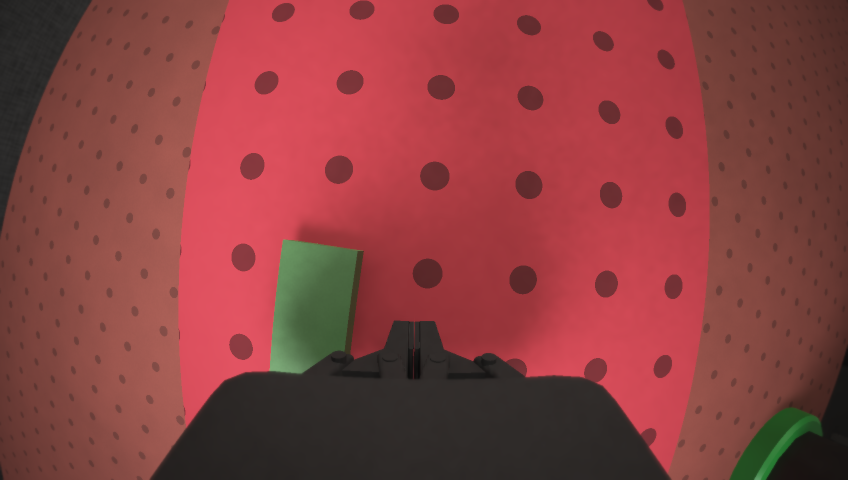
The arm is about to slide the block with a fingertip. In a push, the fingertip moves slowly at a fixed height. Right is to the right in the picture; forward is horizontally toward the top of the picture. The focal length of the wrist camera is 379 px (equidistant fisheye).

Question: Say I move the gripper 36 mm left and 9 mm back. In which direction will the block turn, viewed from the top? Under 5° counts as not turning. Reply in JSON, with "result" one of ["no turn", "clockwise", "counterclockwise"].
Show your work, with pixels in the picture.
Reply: The push goes from [414, 338] to [321, 358].
In the picture, it goes mostly left.
The center of mass is at [316, 312].
The push's line passes below the center of mass.
Pushing left, below the center of mass, turns it clockwise.
Answer: {"result": "clockwise"}

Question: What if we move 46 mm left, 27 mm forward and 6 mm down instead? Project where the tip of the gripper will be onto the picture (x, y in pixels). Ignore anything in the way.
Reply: [298, 265]
